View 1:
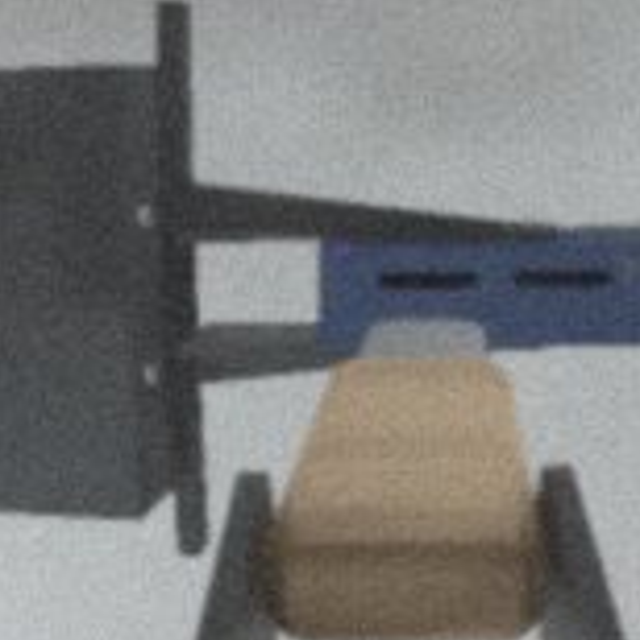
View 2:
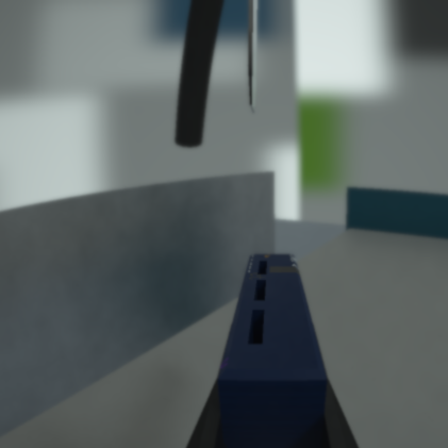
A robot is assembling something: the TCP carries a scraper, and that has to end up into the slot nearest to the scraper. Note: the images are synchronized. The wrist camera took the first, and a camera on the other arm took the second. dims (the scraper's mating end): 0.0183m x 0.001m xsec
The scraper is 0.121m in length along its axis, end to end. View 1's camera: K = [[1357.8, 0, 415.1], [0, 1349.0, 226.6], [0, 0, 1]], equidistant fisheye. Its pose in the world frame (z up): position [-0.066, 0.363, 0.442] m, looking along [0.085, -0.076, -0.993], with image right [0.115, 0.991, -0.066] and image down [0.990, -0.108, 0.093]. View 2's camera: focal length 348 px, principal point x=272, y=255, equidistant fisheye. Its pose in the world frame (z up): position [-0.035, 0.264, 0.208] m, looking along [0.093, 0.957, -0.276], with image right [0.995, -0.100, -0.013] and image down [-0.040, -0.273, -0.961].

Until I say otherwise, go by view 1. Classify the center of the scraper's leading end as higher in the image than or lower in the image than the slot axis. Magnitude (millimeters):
Higher, 0.7 mm
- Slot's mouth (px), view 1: x=427, y=280
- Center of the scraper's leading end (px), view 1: x=427, y=321
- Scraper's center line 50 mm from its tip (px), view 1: x=421, y=388
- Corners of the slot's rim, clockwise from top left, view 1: x=377, y=272, x=478, y=271, x=478, y=287, x=377, y=288
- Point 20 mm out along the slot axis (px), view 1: x=426, y=295
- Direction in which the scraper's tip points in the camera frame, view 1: [0.02, -0.11, 0.99]
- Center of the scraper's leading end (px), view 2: x=252, y=109
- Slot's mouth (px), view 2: x=256, y=325
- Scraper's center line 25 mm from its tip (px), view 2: x=253, y=14
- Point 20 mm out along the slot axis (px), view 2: x=255, y=248
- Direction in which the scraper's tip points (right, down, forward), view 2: [0.00, 0.97, 0.24]
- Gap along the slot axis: 52.9 mm
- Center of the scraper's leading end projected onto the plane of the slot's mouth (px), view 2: x=254, y=324
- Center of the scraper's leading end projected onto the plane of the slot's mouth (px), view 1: x=430, y=276
